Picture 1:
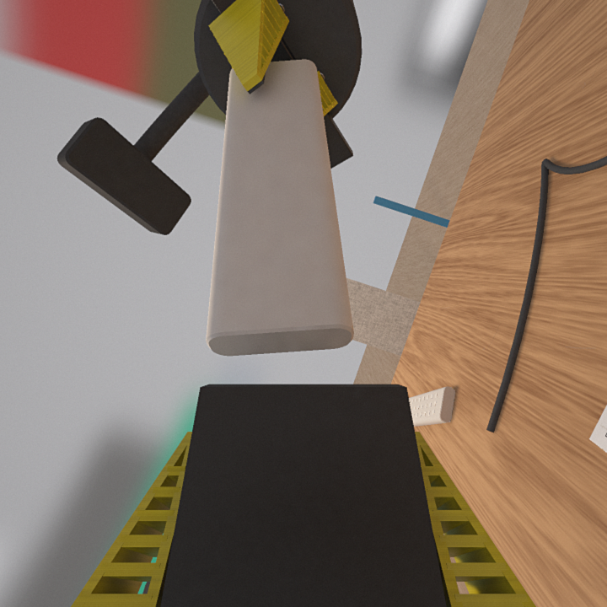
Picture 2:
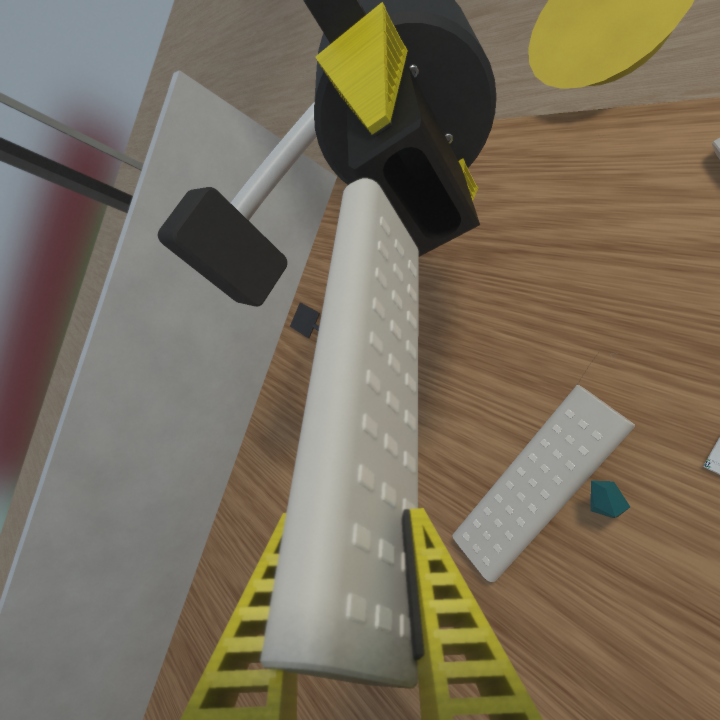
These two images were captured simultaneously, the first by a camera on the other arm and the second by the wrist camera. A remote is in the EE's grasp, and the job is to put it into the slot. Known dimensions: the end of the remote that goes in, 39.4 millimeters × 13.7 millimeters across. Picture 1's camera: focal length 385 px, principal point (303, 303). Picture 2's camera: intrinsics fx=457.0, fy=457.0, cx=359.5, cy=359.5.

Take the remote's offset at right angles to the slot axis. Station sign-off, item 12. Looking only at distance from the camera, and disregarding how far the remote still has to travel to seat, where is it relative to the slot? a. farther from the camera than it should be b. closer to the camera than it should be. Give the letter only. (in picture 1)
b
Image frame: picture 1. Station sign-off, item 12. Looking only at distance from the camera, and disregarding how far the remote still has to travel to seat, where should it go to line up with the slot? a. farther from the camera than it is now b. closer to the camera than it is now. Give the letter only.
a
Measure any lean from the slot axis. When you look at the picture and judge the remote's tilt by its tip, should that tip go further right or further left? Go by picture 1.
The tip should go further left.
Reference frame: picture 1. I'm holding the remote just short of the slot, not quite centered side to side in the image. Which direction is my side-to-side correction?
Rightward.
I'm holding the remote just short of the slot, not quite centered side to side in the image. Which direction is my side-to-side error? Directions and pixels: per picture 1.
Leftward.
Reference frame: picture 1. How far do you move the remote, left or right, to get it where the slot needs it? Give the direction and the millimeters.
6.8 mm right
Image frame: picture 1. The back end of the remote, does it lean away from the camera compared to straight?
No
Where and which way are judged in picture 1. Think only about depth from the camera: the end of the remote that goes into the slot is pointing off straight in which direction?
Away from the camera
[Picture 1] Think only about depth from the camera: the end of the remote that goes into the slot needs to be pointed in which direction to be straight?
Toward the camera
